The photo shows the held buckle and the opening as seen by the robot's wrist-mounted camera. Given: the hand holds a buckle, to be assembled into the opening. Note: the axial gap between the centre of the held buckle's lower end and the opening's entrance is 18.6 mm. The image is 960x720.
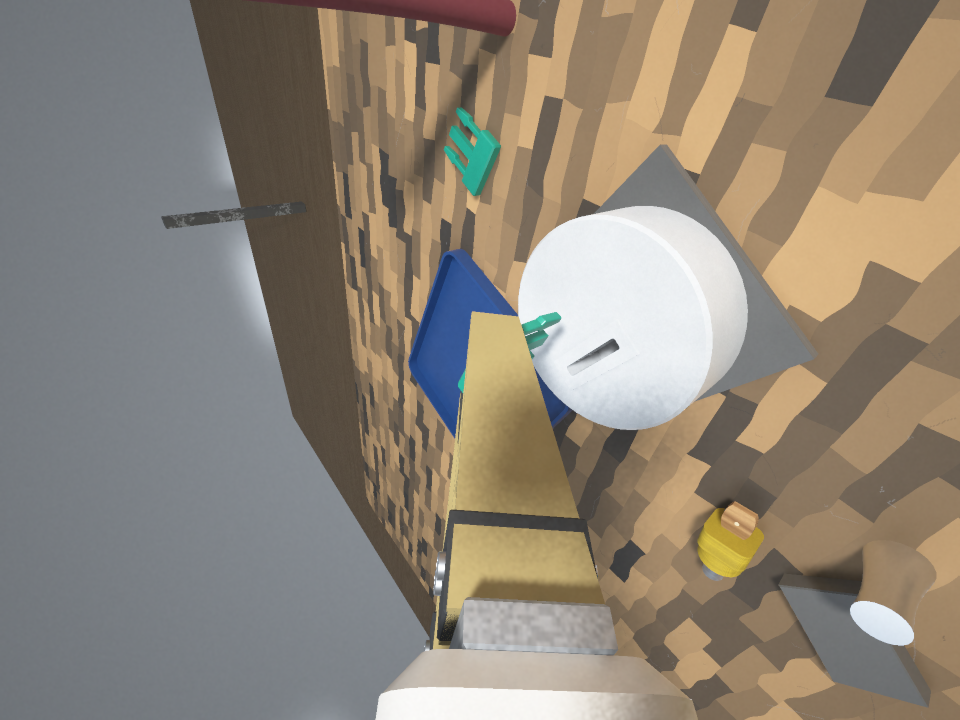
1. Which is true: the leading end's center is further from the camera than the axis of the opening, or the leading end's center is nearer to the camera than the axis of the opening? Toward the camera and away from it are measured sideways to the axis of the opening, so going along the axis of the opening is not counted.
Further
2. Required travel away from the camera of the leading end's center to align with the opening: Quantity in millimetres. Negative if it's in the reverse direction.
-3.2
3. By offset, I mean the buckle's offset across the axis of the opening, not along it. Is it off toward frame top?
Yes
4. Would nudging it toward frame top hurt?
Yes
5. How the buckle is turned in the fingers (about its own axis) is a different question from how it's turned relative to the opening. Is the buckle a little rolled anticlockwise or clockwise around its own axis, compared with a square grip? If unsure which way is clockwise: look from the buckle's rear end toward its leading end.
Clockwise
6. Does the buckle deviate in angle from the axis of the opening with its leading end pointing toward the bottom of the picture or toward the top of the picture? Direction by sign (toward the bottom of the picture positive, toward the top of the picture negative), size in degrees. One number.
1
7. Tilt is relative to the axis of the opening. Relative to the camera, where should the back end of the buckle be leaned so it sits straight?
Away from the camera
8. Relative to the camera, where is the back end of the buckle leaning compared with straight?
Toward the camera
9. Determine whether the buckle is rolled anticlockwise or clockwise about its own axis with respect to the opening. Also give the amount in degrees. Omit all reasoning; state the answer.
14° anticlockwise
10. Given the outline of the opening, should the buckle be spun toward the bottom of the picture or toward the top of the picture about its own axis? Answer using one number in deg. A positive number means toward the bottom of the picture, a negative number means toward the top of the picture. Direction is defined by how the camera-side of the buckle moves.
14
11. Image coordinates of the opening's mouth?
[591, 358]
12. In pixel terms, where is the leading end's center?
[543, 336]
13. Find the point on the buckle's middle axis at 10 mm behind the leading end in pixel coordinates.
[529, 342]
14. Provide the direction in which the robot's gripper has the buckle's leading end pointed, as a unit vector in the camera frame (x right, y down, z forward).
[0.74, -0.30, 0.61]
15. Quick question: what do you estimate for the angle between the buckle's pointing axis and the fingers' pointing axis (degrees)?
49
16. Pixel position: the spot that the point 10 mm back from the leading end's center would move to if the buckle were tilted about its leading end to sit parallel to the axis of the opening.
[528, 343]
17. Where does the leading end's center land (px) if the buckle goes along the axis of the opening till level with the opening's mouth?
[568, 325]
